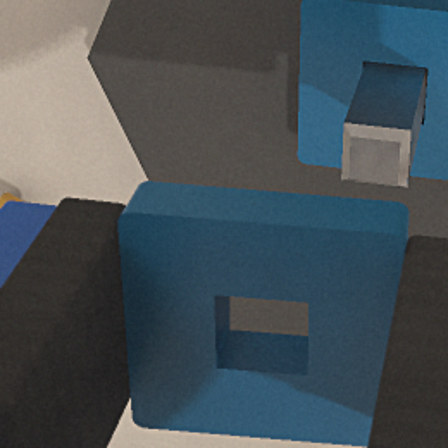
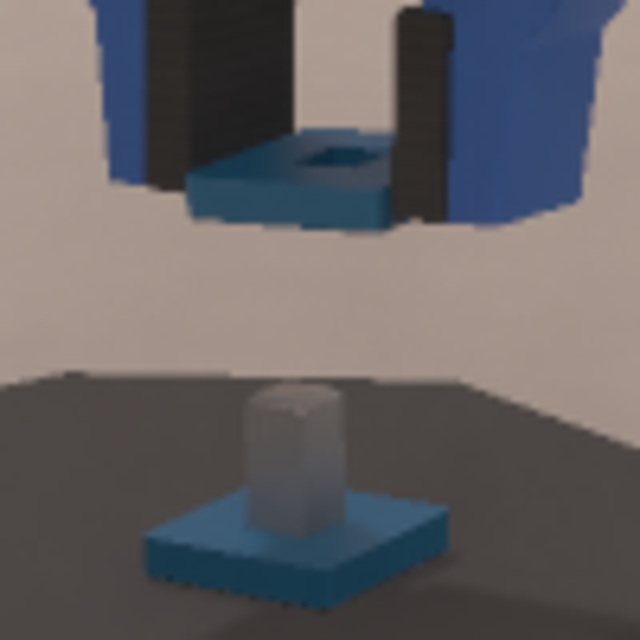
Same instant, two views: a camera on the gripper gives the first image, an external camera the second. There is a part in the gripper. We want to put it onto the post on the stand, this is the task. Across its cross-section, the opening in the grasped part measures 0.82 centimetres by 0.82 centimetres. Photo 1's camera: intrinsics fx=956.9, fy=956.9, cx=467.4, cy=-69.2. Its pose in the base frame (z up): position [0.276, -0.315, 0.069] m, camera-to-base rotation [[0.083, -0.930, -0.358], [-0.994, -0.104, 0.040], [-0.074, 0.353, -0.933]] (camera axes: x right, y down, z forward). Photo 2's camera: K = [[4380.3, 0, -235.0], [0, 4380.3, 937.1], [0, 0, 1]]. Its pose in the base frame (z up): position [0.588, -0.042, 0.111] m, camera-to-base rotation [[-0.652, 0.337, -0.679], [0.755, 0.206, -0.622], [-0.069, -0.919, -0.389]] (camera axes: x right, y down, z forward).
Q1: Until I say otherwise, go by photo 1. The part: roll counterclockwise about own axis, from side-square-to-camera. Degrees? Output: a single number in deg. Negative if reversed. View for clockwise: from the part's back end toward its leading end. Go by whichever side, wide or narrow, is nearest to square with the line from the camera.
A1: 14

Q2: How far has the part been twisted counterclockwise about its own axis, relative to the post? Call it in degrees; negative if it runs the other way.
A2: 1

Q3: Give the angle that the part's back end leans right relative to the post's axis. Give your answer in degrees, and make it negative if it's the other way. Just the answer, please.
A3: 2

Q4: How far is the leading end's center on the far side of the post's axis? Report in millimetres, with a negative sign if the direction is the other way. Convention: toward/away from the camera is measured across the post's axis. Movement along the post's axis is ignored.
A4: 3.1

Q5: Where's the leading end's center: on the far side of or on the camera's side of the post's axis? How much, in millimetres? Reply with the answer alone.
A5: 3.1 mm to the far side
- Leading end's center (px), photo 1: (273, 298)
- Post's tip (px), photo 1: (374, 160)
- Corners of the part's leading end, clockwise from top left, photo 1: (136, 177), (410, 200), (398, 407), (150, 387)
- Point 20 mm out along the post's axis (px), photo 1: (338, 285)
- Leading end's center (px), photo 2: (345, 201)
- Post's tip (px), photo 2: (293, 389)
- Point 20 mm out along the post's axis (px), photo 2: (288, 205)
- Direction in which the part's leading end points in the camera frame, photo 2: [0.10, 0.93, 0.37]
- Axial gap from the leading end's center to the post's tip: 20.7 mm
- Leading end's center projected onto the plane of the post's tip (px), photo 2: (348, 392)
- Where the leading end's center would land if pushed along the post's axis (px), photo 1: (322, 168)

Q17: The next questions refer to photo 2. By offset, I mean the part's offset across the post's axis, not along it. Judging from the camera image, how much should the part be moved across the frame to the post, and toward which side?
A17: 5.8 mm toward the left
